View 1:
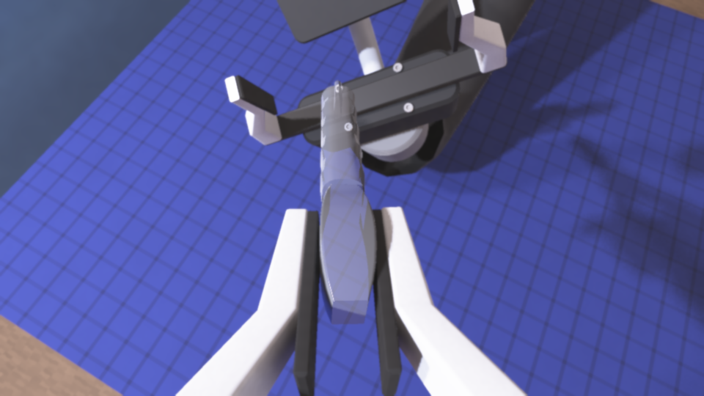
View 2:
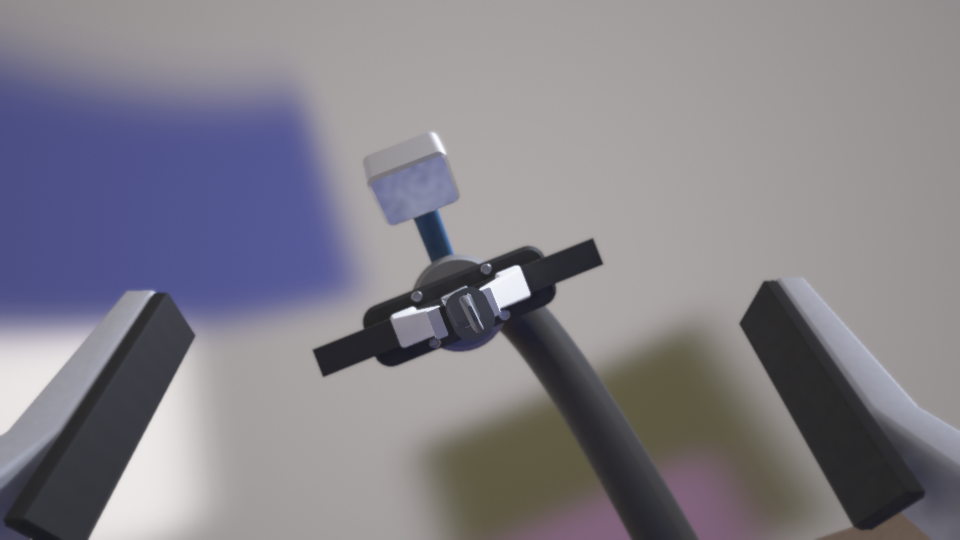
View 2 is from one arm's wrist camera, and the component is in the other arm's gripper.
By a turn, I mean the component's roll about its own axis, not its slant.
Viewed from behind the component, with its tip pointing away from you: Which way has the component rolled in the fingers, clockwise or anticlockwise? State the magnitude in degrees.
Clockwise, 4°

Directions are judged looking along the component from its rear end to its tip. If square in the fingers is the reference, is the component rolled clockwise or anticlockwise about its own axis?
Clockwise
